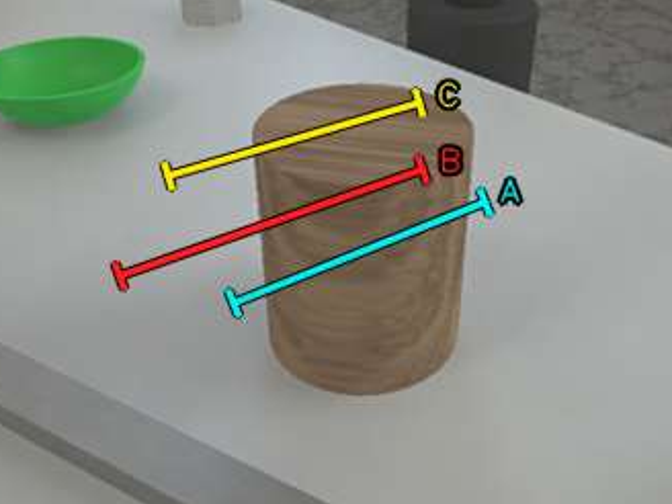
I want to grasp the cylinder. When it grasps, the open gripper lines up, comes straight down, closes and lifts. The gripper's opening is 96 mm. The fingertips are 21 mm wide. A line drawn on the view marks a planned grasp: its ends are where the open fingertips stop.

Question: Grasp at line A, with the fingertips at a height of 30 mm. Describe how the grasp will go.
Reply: It's held firmly, and lifts cleanly.
